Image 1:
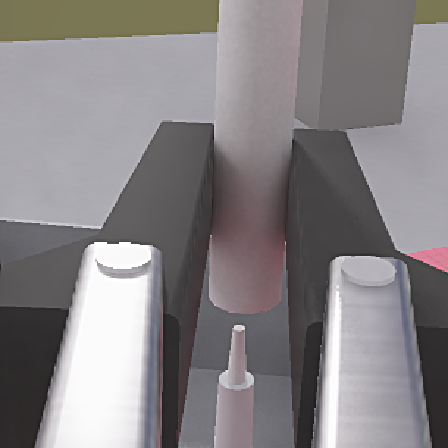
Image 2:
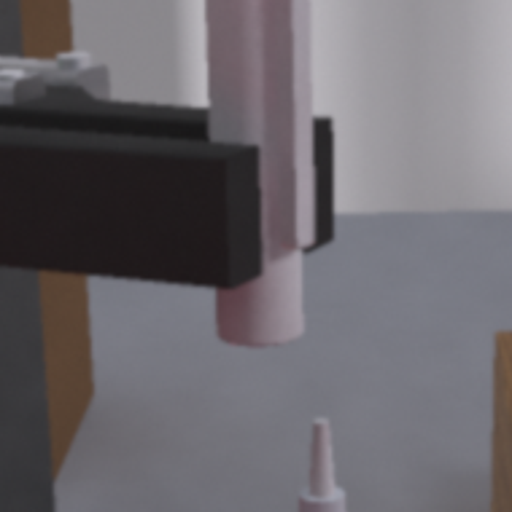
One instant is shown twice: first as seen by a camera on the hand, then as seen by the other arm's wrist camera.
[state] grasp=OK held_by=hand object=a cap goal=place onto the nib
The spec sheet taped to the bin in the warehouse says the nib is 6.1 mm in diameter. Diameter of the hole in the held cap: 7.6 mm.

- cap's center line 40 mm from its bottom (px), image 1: [260, 13]
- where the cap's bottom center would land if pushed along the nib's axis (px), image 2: [261, 413]
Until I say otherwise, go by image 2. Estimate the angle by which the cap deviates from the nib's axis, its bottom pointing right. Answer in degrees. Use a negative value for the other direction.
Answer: 0.0
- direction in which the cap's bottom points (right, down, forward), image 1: [-0.06, 0.93, 0.35]
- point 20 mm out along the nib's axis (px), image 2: [318, 257]
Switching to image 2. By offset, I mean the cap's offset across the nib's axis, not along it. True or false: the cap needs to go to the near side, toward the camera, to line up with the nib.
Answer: True
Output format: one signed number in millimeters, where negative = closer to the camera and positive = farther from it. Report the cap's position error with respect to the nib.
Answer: 3.2
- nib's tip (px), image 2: [320, 421]
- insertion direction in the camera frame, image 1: [-0.06, 0.93, 0.35]
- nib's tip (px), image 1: [239, 327]
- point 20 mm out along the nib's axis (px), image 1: [245, 208]
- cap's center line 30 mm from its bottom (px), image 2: [252, 81]
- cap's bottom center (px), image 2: [259, 334]
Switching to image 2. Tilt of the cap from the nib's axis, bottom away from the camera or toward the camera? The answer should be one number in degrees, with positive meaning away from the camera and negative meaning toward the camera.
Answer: 0.0
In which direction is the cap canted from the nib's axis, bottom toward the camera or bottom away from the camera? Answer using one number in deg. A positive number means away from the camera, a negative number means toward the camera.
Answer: 0.0
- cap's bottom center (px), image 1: [244, 296]
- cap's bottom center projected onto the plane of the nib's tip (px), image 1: [241, 356]
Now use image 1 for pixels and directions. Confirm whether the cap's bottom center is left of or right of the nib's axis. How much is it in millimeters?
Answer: right, 0.6 mm
